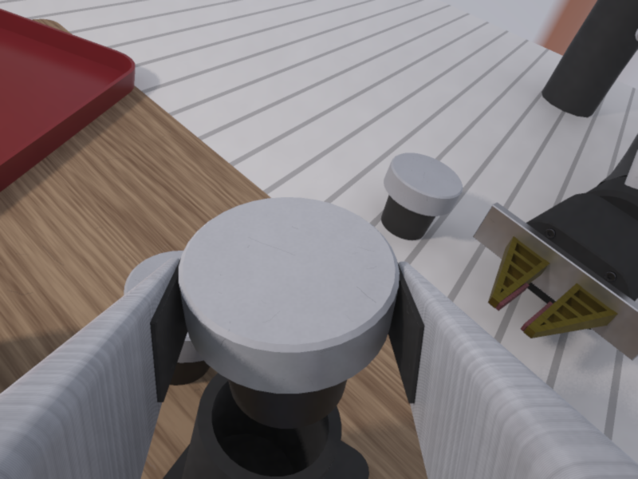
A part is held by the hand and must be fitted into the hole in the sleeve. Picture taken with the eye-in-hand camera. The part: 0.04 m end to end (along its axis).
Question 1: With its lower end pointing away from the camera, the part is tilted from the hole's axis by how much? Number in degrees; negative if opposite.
+4
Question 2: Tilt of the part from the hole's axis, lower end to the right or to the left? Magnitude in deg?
12 degrees right
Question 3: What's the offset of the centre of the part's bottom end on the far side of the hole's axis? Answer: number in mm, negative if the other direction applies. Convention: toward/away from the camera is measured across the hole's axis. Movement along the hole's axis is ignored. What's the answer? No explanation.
+0.3
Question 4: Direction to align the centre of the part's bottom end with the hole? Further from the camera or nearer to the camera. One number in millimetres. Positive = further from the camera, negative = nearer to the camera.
-0.3
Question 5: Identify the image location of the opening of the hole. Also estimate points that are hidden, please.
[271, 417]
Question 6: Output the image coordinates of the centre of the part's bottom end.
[288, 375]
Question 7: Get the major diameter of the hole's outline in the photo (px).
120
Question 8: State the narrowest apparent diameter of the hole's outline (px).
106
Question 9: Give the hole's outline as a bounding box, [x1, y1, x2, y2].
[211, 367, 328, 476]
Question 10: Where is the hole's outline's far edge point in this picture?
[289, 372]
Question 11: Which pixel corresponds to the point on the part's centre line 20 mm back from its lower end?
[288, 324]
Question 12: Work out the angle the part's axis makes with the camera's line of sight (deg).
35
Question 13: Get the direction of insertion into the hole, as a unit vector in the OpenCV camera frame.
[-0.26, 0.74, 0.62]
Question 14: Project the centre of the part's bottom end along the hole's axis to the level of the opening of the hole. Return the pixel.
[271, 416]
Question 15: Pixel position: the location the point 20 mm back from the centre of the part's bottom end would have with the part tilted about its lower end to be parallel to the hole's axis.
[307, 325]
